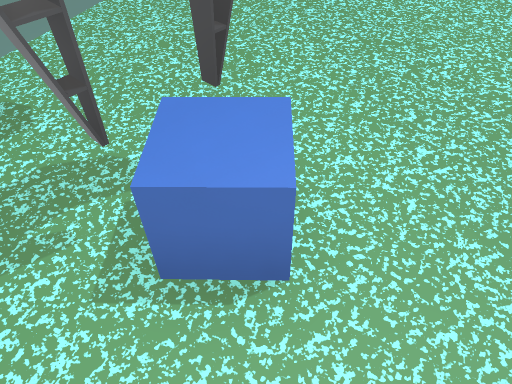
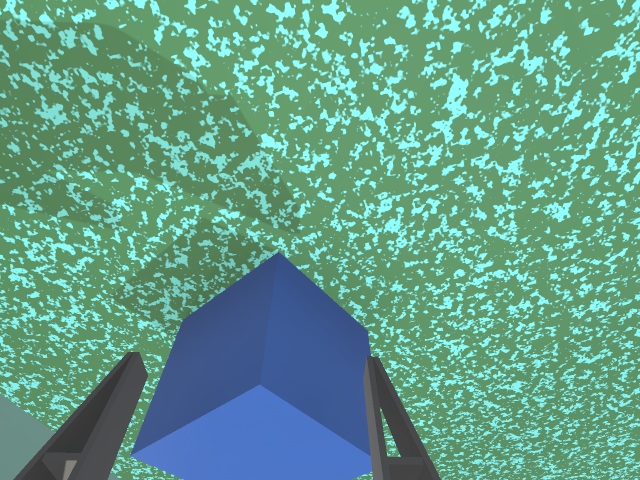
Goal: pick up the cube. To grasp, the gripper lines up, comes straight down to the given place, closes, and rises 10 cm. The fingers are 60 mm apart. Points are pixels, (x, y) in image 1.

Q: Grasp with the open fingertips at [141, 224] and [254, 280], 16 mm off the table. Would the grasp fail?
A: Yes
